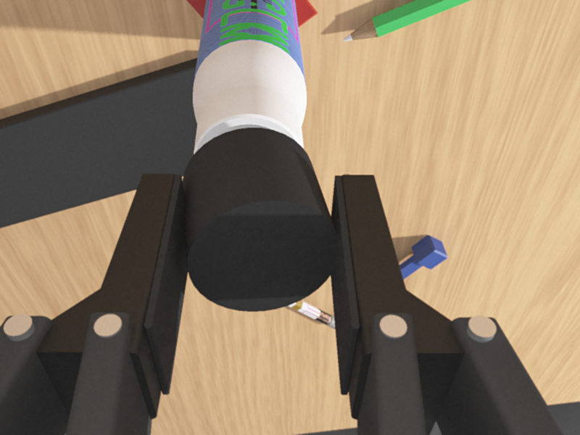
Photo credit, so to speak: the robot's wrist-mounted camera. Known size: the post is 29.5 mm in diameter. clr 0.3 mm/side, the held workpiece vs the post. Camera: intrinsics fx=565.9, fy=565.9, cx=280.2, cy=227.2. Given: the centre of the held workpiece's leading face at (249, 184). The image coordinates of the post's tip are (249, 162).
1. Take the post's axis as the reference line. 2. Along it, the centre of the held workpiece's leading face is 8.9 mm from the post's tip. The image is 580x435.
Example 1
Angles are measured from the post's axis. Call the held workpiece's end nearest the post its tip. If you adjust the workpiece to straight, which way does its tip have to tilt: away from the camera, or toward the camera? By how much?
Toward the camera, 3 degrees
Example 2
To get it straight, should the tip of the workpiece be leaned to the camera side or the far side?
Lean it 3° to the camera side.
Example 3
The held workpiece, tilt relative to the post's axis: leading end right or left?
left
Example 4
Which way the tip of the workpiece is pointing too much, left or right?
It points too much to the left.
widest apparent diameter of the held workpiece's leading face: 132 px
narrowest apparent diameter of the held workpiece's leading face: 105 px
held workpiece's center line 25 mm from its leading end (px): (262, 251)
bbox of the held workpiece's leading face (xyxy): [182, 127, 313, 232]
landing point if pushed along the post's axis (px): (249, 162)
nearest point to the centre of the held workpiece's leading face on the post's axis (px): (249, 184)
